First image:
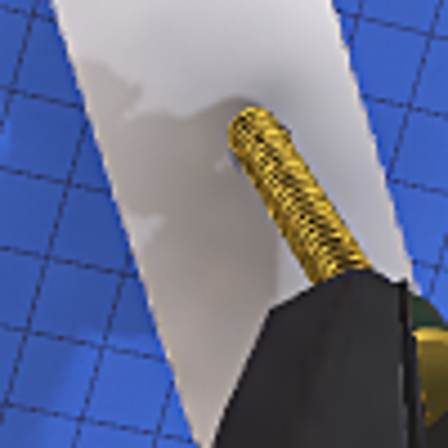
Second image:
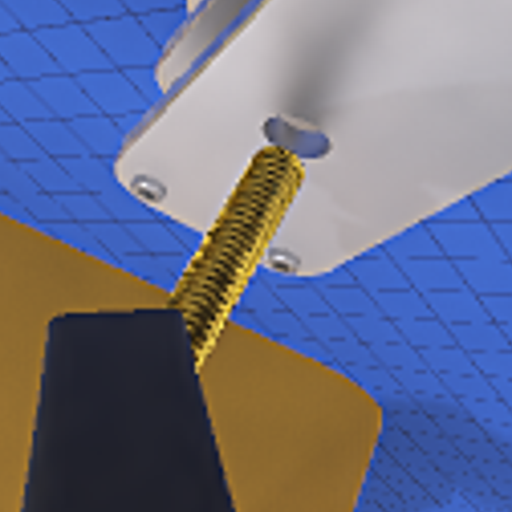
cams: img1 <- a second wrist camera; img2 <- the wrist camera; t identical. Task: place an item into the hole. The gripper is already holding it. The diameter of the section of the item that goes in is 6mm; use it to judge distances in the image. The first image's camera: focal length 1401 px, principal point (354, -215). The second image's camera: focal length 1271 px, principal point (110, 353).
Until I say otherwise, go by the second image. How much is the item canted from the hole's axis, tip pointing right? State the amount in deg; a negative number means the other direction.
5
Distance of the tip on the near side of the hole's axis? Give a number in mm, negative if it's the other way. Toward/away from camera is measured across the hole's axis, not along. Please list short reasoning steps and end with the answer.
The second image: tip at (278, 167), hole at (296, 137)
The first image: tip at (250, 128), hole at (262, 149)
Let g be the gap along the axis, d the offset away from the second image's camera, and s the offset to the right in the second image
s ≈ -0.6 mm
In the second image it looks 3.5 mm out along the axis: 0.86 g + 0.5 d = 3.5
In the first image it looks -2.6 mm out along the axis: 0.35 g - 0.87 d + 0.35 s = -2.6
Solving: g = 2.0 mm, d = 3.6 mm
So: -3.6
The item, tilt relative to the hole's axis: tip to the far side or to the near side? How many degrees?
21° to the far side
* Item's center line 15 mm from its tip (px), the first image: (298, 205)
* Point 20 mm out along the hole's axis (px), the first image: (276, 219)
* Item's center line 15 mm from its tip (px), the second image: (228, 255)
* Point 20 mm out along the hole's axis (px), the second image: (231, 303)
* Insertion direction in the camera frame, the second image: [0.37, -0.88, 0.31]
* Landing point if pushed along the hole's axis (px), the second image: (285, 151)
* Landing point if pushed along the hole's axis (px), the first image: (249, 122)
